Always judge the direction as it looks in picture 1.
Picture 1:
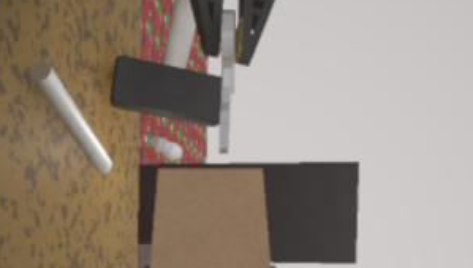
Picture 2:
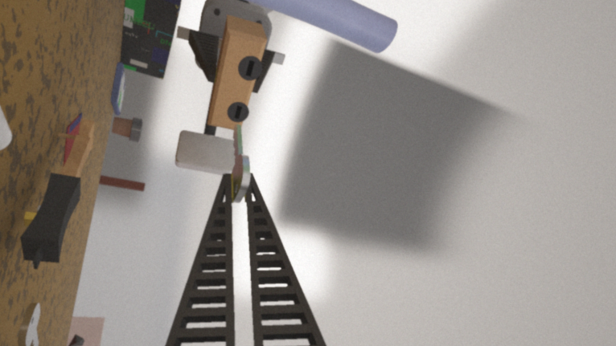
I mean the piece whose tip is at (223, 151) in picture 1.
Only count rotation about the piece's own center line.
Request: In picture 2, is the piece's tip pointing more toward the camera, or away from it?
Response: Away
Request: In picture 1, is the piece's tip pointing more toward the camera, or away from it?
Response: Toward
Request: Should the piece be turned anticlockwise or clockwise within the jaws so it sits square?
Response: Clockwise
